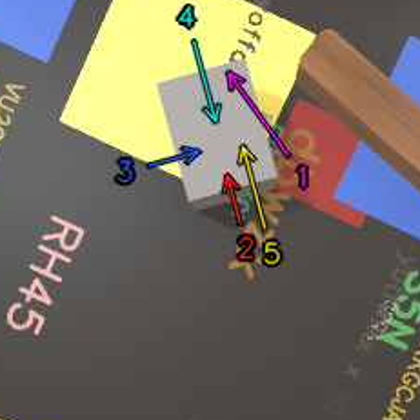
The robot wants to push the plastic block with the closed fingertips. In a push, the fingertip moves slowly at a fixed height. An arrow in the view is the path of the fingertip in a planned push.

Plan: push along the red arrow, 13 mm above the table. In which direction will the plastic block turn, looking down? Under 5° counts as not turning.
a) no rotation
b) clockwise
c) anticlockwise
a

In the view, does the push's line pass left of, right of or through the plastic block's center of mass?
Through it

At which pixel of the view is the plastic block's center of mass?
(218, 139)

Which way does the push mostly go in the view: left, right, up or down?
up

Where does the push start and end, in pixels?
From (240, 223) to (227, 176)
